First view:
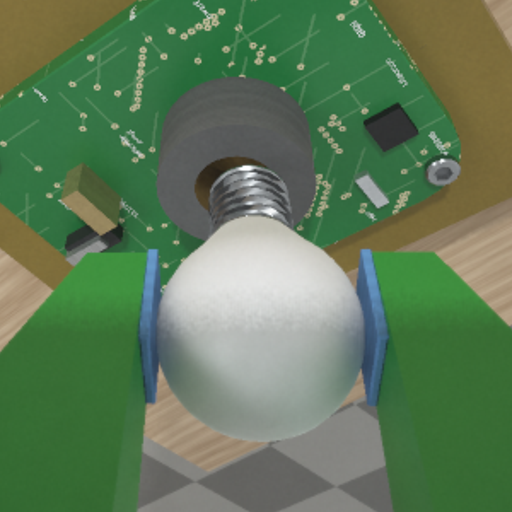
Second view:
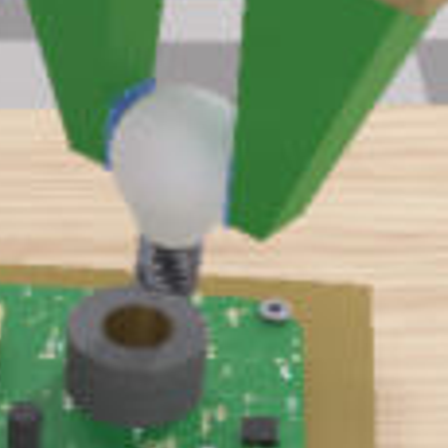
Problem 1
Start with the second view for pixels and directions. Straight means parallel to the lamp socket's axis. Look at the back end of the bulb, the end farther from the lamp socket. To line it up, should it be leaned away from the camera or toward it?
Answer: Toward it

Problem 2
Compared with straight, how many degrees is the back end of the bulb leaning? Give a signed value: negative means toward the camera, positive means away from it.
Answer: +2°

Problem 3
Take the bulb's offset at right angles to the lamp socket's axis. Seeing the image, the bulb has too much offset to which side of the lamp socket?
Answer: The right

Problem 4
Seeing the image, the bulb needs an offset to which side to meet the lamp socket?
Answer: The left

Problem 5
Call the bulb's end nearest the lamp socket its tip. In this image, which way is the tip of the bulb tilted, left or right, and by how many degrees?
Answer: Left, 3 degrees

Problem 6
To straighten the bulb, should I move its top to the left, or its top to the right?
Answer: Top to the left

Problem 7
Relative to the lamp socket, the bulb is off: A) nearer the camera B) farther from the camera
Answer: B

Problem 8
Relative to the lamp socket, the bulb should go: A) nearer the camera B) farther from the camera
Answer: A

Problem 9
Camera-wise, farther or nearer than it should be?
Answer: Farther
